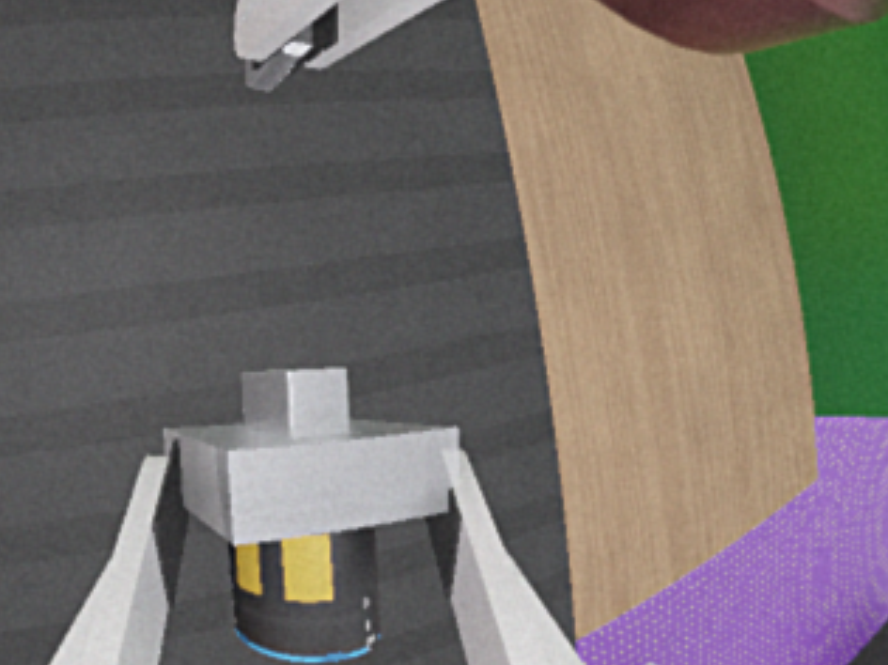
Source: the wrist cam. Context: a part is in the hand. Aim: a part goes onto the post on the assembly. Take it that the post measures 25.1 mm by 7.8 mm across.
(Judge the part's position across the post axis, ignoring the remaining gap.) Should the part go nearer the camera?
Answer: No
